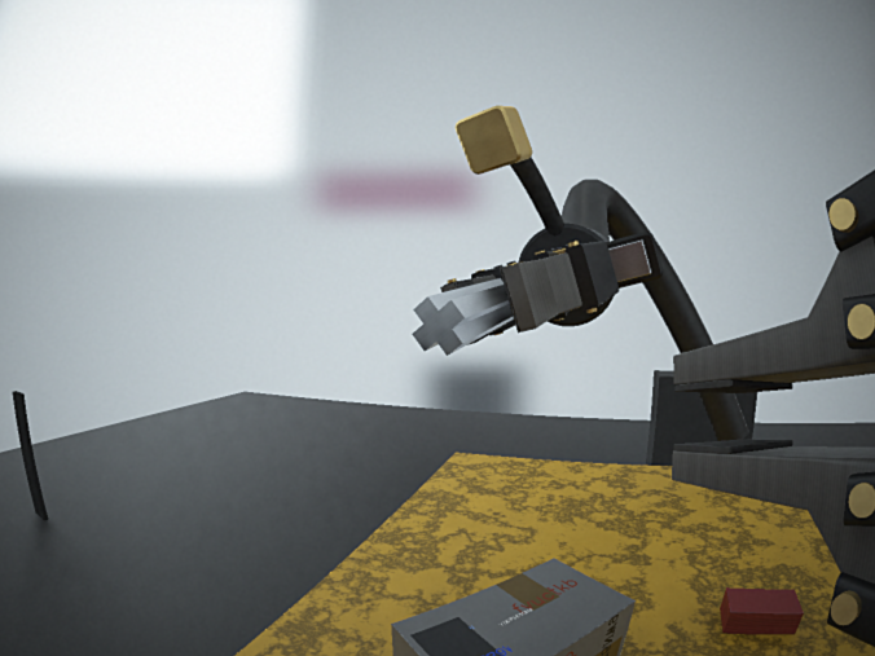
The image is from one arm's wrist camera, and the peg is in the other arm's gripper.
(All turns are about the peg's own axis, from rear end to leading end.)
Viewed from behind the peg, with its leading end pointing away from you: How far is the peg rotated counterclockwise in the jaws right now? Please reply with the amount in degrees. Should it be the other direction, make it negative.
-22

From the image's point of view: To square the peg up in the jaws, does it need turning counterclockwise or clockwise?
clockwise

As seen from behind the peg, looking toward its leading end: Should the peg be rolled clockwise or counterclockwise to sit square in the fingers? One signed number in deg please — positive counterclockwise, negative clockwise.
22

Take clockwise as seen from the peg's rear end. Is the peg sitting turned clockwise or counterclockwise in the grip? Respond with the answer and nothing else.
clockwise
